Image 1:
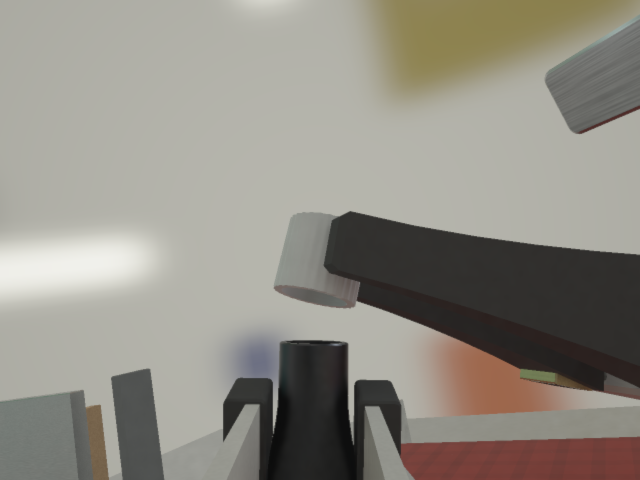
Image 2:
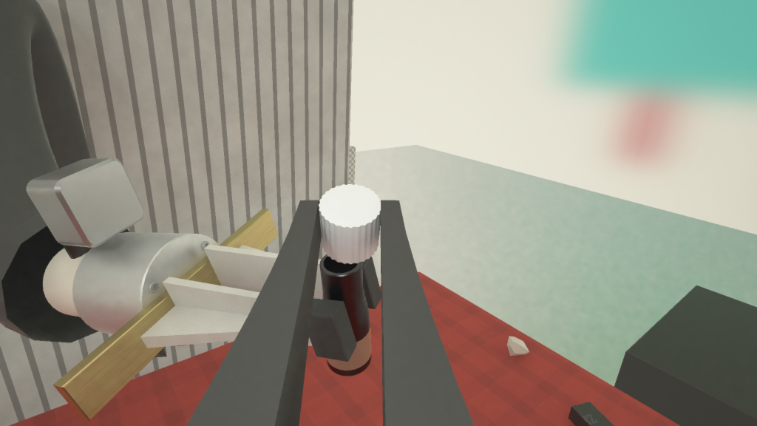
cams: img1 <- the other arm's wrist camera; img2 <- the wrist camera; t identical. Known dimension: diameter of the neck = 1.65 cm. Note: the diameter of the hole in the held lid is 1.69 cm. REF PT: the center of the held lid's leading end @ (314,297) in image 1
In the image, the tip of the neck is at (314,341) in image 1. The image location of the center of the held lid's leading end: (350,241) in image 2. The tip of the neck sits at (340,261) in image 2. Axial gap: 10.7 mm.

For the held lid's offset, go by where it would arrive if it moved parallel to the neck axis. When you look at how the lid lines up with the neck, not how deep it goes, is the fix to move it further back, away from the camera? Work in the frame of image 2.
Yes
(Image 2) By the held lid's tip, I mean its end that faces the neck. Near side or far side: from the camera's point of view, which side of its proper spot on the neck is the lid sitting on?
Near side
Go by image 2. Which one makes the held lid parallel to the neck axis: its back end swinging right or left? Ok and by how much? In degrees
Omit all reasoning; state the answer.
Left, 2°
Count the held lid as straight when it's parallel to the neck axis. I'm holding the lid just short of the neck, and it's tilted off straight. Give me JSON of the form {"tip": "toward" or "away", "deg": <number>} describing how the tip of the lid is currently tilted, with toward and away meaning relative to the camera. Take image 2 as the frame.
{"tip": "away", "deg": 14}
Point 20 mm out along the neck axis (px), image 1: (315,258)
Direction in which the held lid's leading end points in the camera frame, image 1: [-0.21, 0.93, -0.29]
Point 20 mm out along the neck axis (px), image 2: (336,218)
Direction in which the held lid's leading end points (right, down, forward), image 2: [-0.04, 0.71, 0.70]
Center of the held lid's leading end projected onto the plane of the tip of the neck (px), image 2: (351,264)
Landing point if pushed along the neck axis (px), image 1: (313,340)
